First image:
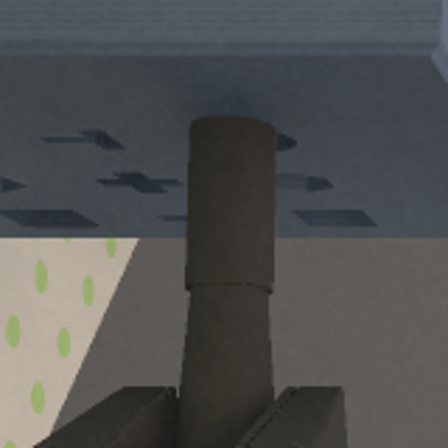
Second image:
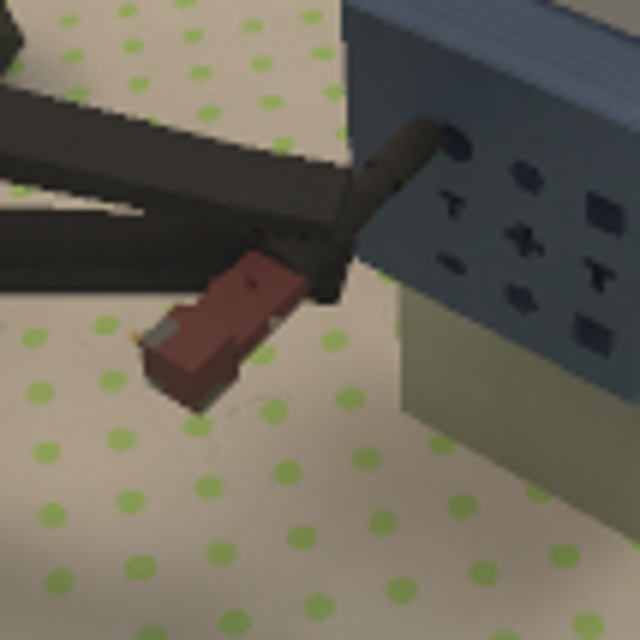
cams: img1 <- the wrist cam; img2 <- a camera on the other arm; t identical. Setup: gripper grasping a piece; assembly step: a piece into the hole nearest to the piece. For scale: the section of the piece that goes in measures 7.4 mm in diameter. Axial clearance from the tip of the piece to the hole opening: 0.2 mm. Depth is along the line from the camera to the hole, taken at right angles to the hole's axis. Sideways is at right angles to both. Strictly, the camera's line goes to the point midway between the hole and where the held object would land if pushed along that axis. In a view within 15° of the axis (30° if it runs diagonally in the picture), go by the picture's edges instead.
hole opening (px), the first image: (250, 140)
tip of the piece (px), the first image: (233, 127)
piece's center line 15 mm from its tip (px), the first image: (229, 293)
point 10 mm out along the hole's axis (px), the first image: (246, 247)
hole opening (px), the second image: (453, 143)
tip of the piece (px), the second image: (429, 132)
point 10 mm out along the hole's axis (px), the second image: (420, 174)
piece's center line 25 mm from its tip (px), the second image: (344, 212)
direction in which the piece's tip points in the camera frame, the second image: [0.59, -0.58, 0.56]
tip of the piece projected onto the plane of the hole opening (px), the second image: (429, 131)
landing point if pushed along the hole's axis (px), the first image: (233, 124)
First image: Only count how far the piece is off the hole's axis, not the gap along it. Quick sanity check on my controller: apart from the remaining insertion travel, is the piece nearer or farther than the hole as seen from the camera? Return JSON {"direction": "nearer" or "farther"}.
{"direction": "nearer"}
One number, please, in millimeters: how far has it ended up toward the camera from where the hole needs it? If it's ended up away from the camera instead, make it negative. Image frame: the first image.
+4.9 mm
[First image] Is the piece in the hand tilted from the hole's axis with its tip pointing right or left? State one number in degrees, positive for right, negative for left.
-1
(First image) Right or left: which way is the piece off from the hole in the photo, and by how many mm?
Left, 1.5 mm
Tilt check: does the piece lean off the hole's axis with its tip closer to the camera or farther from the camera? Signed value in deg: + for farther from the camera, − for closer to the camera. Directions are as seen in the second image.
+1
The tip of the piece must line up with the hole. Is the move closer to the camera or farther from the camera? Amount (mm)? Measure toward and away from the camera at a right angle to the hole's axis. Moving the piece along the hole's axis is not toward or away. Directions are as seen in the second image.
2.7 mm closer
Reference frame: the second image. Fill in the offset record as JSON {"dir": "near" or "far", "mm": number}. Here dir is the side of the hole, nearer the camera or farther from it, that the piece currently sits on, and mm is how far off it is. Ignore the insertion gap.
{"dir": "far", "mm": 2.7}
